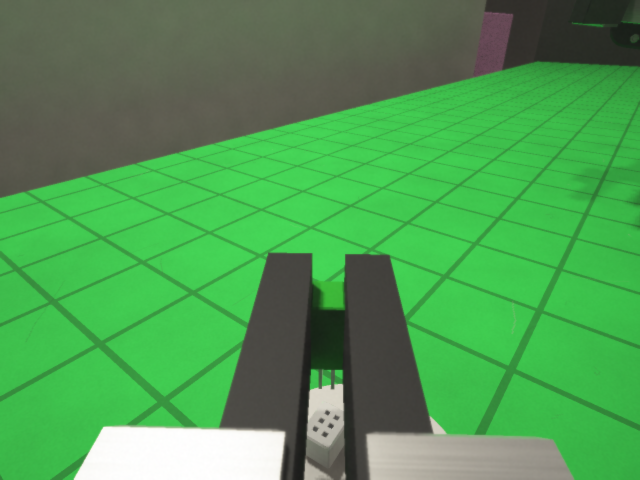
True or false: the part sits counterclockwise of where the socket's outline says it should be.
True.
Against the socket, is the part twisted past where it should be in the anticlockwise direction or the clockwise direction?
anticlockwise
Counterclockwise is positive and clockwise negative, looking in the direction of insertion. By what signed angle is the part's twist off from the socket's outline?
+31°
